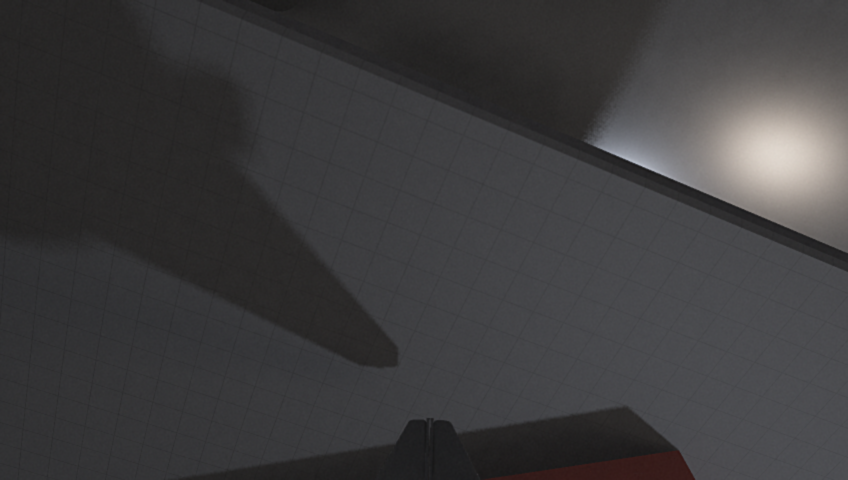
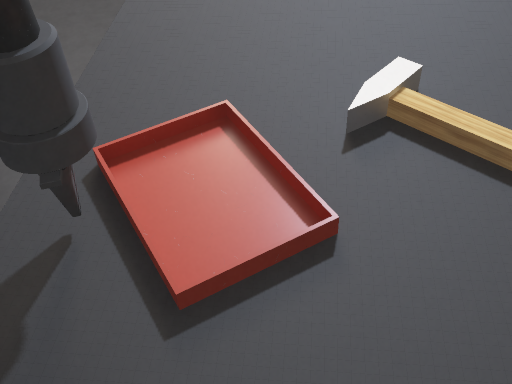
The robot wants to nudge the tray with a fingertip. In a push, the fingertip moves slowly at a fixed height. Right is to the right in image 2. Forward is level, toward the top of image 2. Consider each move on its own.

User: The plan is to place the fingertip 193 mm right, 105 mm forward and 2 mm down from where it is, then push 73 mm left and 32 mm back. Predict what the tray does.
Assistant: It slides, and turns counterclockwise by about 15° (seen from above).

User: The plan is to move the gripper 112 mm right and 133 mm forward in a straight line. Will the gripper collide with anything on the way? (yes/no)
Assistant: yes

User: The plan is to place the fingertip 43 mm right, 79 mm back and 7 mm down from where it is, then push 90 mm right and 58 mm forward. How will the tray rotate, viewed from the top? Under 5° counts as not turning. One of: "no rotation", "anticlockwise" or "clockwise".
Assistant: anticlockwise

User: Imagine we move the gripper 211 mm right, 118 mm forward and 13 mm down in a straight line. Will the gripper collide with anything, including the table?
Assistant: Yes.
